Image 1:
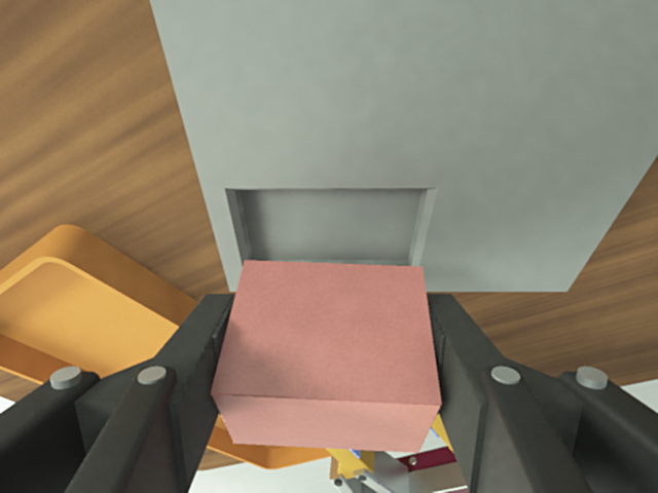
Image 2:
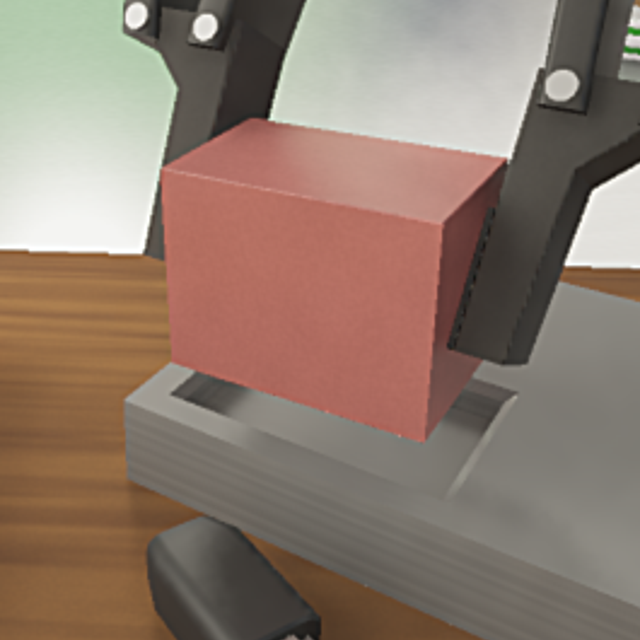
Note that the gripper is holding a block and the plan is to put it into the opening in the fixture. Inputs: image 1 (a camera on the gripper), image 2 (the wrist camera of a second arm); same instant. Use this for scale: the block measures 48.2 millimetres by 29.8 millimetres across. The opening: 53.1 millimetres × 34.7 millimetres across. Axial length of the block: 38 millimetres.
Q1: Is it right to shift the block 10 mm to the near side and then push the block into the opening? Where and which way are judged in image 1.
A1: Not yet. Tilt the block's tail end 3 deg right, pivoting on its leading end. Then make that move, and push it straight in.
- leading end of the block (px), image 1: [332, 296]
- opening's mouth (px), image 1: [330, 239]
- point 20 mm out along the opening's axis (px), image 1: [331, 291]
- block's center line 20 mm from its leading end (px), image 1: [329, 357]
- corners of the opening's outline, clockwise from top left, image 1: [233, 193], [429, 193], [411, 276], [250, 276]
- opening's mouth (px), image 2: [344, 393]
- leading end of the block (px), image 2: [327, 360]
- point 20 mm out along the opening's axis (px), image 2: [353, 305]
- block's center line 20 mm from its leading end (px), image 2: [330, 261]
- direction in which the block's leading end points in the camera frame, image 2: [0.04, 0.88, 0.47]
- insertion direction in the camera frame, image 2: [0.00, 0.87, 0.48]
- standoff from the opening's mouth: 13 mm
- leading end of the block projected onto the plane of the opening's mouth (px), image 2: [322, 420]
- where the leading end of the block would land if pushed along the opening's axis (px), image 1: [332, 262]
